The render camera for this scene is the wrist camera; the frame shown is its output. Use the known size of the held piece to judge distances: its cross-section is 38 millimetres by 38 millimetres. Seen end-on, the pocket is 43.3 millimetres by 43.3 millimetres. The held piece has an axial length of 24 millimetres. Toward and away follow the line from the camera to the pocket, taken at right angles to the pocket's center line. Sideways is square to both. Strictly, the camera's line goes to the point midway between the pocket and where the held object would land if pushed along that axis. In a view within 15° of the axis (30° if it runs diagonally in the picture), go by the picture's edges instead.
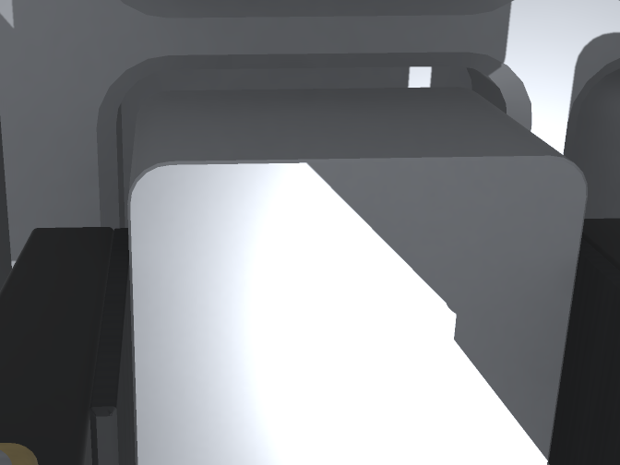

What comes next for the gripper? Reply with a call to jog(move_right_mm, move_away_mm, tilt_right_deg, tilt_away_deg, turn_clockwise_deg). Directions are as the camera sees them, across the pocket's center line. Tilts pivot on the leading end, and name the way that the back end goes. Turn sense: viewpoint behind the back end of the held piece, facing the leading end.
jog(0.0, 1.0, 0, 0, 0)

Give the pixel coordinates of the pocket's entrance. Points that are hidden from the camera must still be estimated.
(310, 258)

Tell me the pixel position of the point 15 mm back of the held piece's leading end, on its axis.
(331, 316)

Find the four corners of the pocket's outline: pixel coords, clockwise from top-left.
(113, 74), (519, 69), (479, 416), (125, 424)

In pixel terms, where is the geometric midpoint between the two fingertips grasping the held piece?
(334, 327)

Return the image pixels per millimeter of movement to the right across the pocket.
8.8

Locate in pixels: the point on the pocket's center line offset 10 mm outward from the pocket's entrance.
(325, 299)

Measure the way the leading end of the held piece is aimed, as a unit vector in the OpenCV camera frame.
[-0.03, -0.31, 0.95]

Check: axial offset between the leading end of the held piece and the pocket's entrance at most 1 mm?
Yes

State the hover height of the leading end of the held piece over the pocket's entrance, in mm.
0.2

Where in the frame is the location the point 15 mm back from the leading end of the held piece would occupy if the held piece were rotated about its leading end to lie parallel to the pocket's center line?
(331, 316)

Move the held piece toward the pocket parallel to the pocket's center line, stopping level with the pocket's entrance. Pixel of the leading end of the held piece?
(307, 250)
